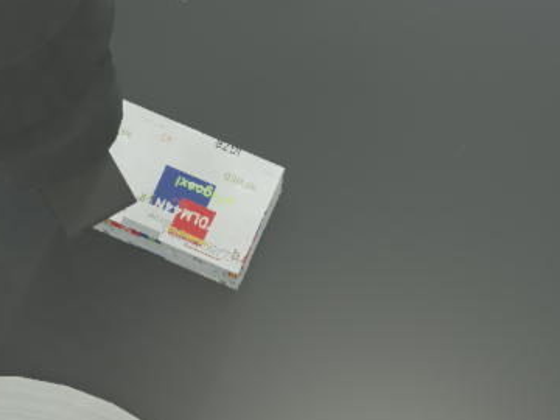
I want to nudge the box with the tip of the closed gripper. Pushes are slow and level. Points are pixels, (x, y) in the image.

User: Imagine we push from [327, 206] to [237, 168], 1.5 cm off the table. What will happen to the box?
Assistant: It slides, and turns counterclockwise by about 25° (seen from above).
